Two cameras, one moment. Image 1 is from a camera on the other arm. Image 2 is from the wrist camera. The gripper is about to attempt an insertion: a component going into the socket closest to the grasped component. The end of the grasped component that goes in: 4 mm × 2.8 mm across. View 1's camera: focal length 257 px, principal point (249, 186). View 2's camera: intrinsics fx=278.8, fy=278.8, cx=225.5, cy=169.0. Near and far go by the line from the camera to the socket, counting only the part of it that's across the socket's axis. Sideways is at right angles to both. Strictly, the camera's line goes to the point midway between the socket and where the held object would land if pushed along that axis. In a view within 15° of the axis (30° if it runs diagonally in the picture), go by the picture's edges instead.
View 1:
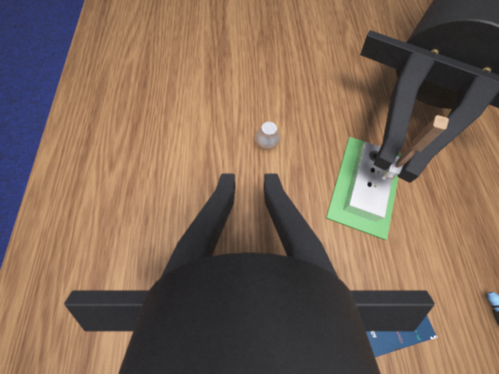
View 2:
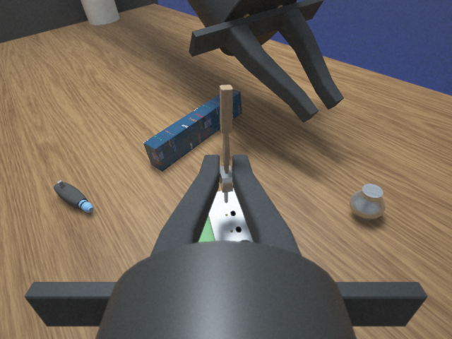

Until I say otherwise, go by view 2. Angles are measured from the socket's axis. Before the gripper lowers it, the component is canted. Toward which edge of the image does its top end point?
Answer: Right

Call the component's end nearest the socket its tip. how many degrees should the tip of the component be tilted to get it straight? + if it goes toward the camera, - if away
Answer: -7.1°

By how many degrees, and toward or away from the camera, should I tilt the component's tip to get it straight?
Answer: 7.1 degrees, away from the camera.

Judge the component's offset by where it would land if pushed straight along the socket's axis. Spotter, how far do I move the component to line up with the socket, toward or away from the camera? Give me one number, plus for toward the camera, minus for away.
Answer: -2 mm

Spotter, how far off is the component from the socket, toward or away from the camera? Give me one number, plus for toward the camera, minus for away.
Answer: +2 mm

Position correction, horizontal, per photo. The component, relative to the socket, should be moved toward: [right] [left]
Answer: Right

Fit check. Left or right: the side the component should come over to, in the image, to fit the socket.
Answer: Right

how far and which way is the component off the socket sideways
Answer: 4 mm left
